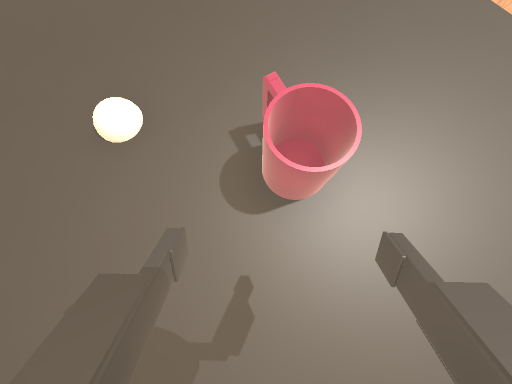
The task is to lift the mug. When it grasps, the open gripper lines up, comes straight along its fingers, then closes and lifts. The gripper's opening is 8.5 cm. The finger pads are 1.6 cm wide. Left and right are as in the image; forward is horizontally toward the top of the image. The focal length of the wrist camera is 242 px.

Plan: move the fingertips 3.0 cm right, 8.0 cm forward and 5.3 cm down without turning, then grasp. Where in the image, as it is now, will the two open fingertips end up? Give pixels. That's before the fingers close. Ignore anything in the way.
(256, 133) and (371, 135)

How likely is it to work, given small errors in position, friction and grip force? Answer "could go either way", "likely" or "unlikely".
likely

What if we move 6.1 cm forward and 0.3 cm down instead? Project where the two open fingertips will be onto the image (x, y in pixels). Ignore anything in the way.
(196, 121) and (361, 123)

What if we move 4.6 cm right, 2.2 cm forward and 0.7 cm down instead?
(286, 197) and (461, 200)

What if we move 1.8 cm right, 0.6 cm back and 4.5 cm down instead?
(236, 254) and (374, 257)

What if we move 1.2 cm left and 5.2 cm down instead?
(191, 244) and (321, 247)
